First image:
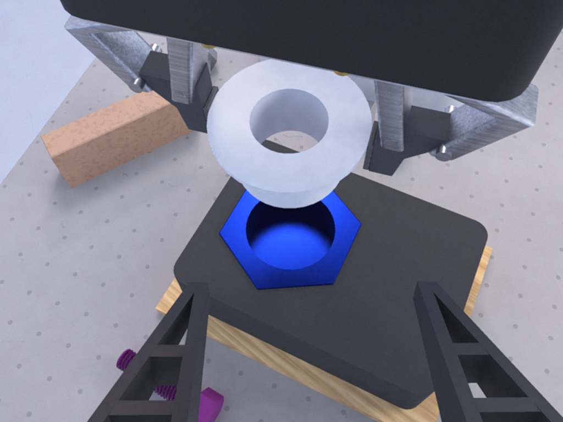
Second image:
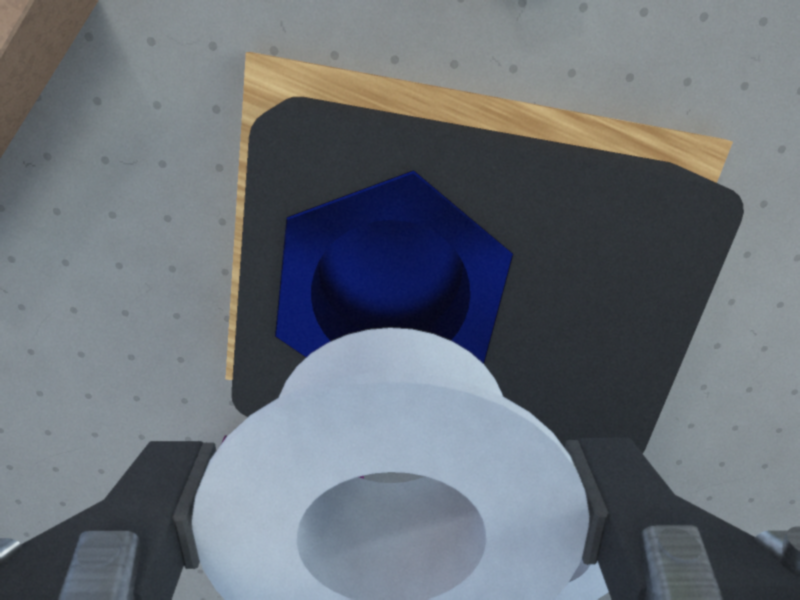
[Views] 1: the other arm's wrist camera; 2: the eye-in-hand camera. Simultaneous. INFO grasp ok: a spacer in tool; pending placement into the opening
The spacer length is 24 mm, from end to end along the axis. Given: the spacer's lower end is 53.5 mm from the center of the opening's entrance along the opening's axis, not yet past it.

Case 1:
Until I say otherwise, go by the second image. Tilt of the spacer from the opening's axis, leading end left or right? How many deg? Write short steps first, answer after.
Leading end at [391, 427]
20 mm back along its center line: [391, 520]
If it were straight, that would be at [391, 514]
The difference has a component of 0.0 px left
At about 7.15 px/mm, that's 0.0 / 7.15 = 0.0 mm
Its back end leans asin(0.0 / 20) = 0° that way
Answer: 0 degrees
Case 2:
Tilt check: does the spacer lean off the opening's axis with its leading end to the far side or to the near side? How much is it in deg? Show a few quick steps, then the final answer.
If it were straight, the spacer would be seen about 36° from end-on
It's seen about 40° from end-on
Its back end leans 40 - 36 = 4° to the far side, so its leading end points to the near side
Answer: Near side, 4 degrees
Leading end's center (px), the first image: [290, 159]
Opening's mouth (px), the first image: [290, 228]
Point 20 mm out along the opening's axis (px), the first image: [290, 205]
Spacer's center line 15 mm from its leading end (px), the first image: [289, 136]
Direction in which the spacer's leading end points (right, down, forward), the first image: [0.03, 0.45, 0.89]
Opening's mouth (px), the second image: [390, 297]
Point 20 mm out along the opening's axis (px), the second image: [390, 333]
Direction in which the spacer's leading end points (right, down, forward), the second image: [-0.02, -0.46, 0.89]
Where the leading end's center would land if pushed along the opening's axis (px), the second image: [390, 299]
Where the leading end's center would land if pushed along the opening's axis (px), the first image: [290, 229]
